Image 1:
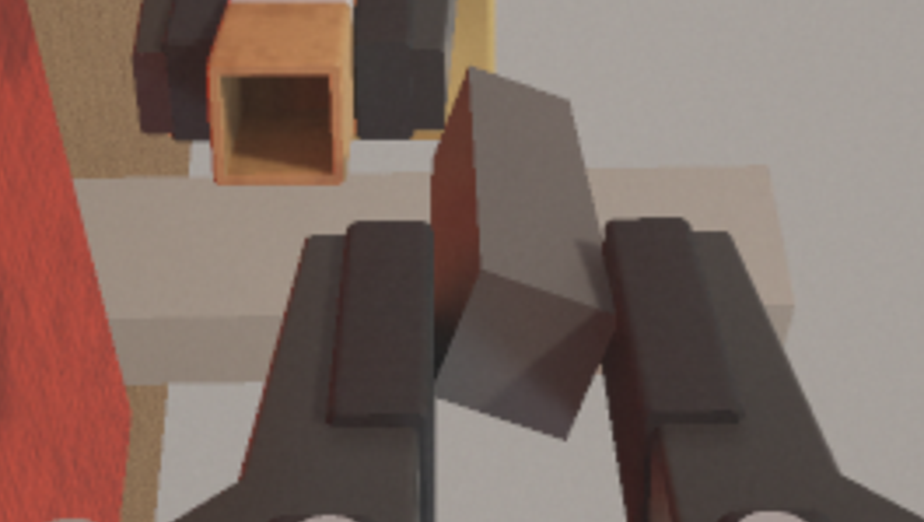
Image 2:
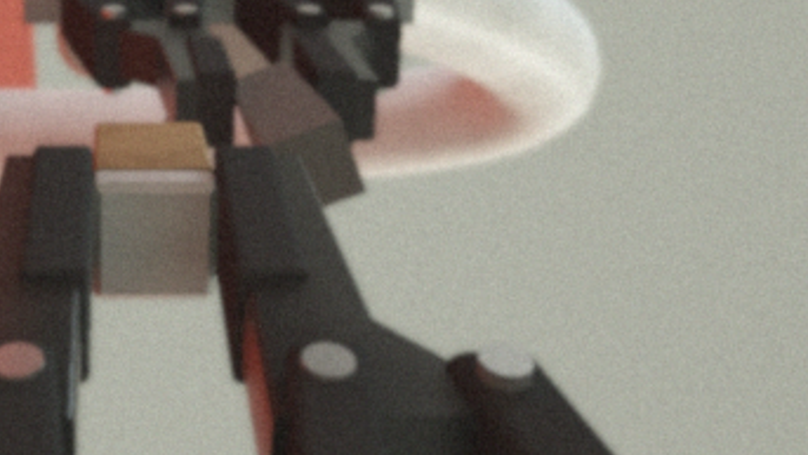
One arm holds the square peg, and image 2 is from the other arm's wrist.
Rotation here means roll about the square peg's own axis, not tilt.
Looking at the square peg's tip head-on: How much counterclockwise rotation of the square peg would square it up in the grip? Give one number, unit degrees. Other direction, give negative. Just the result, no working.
-21
